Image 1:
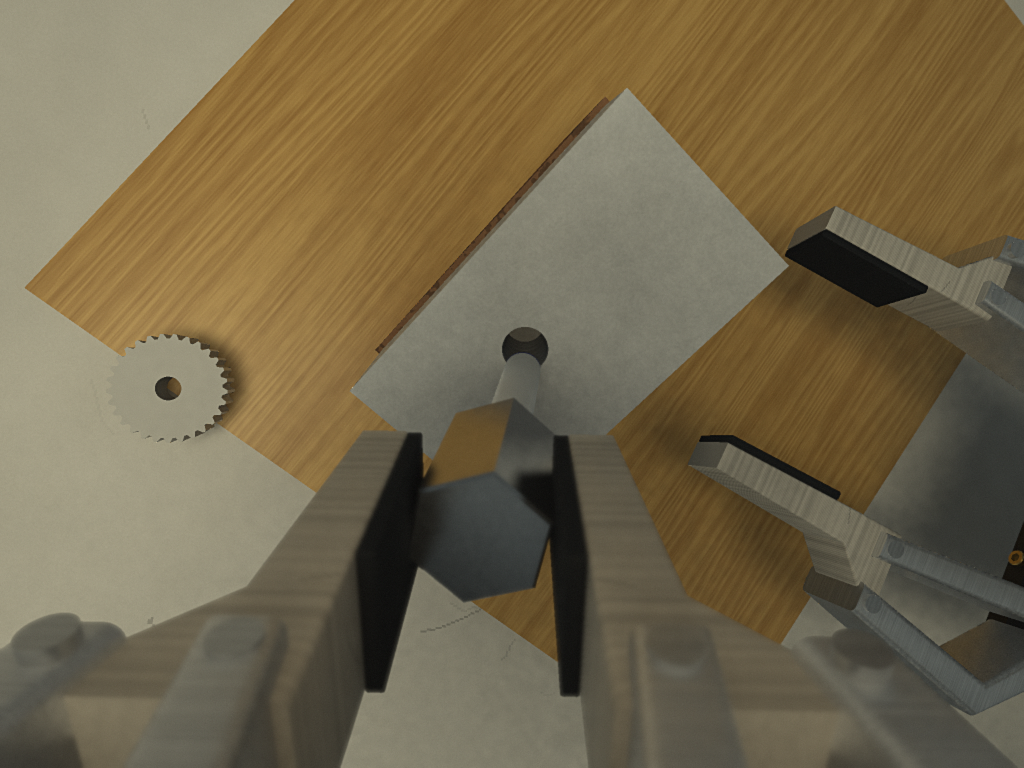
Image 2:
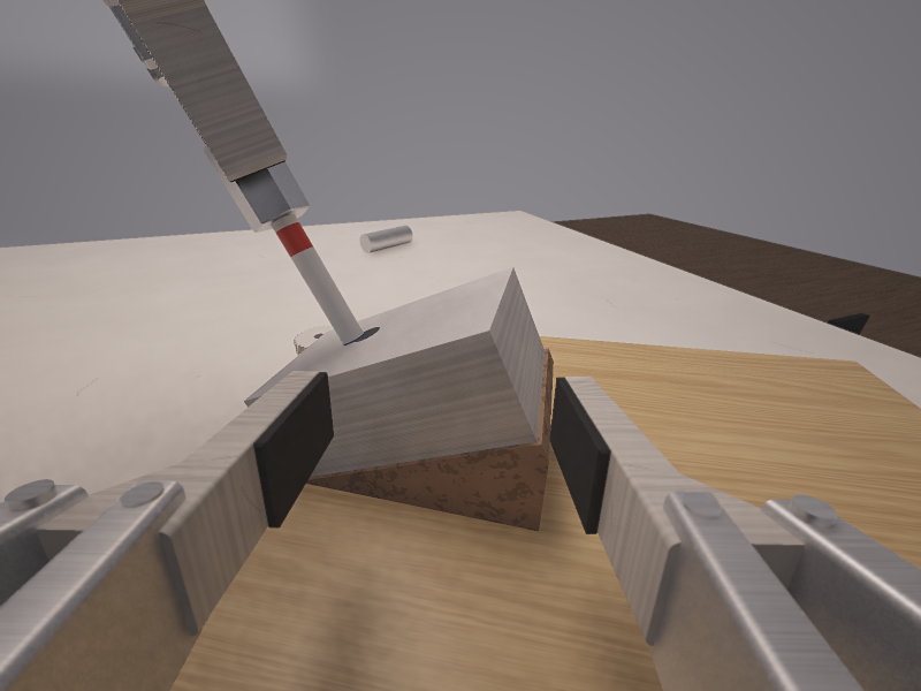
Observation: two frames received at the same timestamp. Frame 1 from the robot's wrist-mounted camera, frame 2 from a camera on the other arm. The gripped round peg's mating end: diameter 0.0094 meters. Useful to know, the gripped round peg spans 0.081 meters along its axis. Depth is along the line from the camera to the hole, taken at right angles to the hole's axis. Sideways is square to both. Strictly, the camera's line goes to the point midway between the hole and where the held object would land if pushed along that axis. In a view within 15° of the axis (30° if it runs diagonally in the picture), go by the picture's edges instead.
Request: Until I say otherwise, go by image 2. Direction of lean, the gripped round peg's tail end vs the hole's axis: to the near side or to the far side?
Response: far side
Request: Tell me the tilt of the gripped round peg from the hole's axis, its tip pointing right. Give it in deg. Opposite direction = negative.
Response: 0.4
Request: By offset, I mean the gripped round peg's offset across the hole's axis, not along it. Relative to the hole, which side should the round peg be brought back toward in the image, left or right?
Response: Right
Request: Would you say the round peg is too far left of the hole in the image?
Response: Yes
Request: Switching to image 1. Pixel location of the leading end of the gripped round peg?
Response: (522, 369)
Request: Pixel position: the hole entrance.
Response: (525, 349)
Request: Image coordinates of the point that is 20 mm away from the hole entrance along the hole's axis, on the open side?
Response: (525, 372)
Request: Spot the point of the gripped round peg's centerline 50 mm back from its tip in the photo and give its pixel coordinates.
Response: (501, 448)
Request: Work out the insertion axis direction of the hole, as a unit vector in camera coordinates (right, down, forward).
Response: [0.01, -0.32, 0.95]
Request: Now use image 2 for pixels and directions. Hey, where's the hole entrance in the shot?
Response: (366, 334)
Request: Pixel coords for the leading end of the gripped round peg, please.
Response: (354, 339)
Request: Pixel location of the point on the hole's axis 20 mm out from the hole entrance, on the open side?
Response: (341, 290)
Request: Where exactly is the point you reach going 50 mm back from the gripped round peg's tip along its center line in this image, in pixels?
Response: (284, 223)
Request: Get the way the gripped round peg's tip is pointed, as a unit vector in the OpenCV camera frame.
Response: [0.43, 0.85, 0.30]
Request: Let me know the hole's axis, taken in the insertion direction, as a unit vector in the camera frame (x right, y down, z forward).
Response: [0.39, 0.84, 0.37]
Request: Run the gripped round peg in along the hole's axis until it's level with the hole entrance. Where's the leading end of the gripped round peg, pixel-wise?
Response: (354, 340)
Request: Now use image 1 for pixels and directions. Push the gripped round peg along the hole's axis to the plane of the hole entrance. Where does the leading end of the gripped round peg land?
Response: (522, 368)
